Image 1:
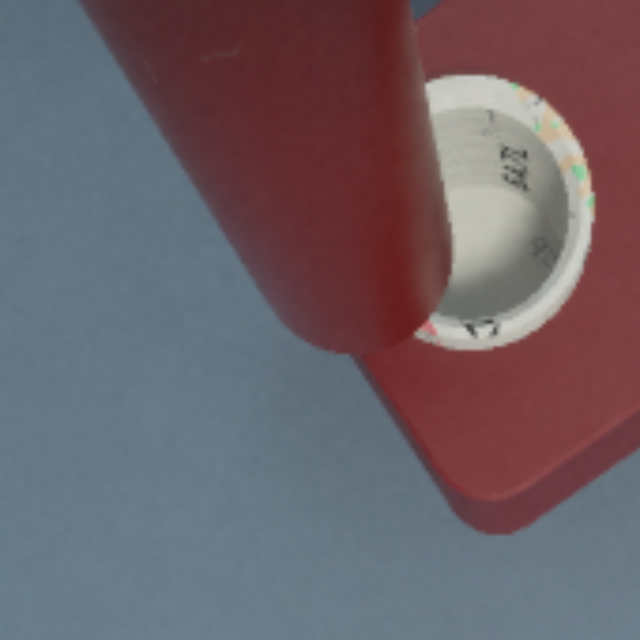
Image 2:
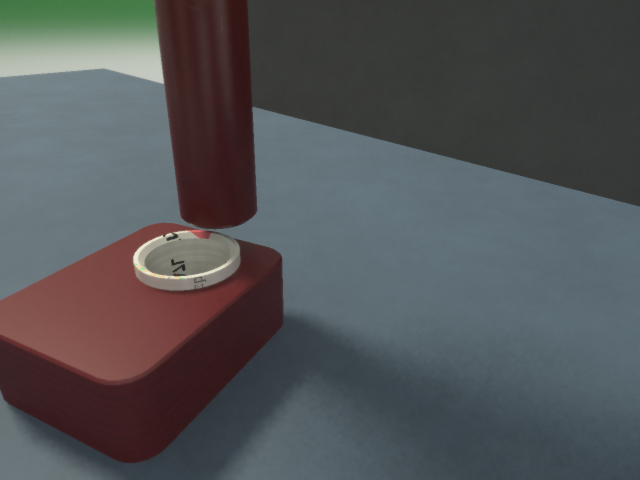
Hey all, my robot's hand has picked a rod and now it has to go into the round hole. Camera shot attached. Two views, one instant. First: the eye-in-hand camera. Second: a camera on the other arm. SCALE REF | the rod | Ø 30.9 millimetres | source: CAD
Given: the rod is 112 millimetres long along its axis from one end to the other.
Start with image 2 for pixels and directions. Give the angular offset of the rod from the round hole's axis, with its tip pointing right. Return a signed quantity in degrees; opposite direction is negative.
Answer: 0

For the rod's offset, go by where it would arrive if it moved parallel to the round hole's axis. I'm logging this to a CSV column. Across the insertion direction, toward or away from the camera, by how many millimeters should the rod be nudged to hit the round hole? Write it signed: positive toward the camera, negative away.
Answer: 14

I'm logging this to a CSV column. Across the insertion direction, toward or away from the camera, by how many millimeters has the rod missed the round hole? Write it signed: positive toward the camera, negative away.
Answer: -14
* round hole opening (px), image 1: (468,208)
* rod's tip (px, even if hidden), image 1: (355,254)
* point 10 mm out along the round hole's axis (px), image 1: (463,177)
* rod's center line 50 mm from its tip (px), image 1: (278,56)
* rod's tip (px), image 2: (219,215)
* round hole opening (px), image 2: (187,252)
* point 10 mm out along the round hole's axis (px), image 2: (184,228)
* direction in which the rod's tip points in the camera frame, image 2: [-0.01, 0.89, 0.45]
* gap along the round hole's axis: 8 mm
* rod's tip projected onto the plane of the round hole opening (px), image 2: (221,233)
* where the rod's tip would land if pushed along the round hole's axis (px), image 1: (363,276)

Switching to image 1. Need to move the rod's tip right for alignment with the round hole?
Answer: yes
